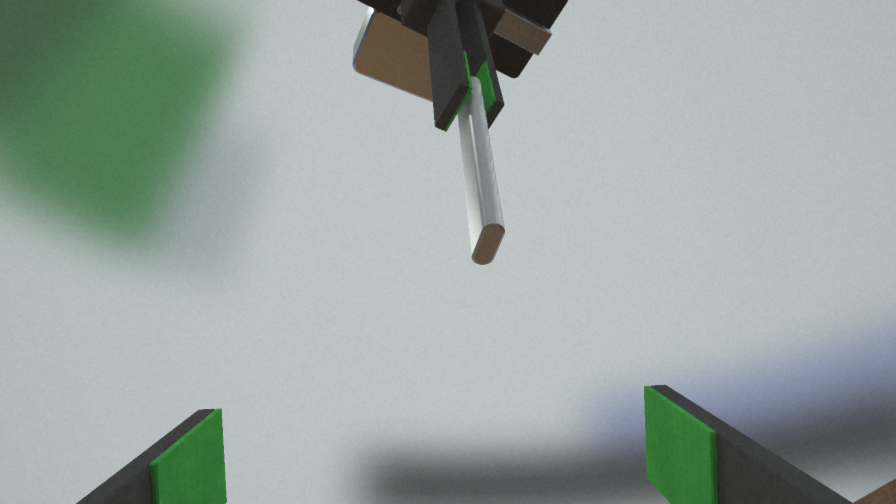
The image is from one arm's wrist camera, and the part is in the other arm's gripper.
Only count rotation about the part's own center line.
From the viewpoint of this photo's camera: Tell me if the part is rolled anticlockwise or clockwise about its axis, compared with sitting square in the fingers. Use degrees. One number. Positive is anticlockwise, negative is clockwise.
14
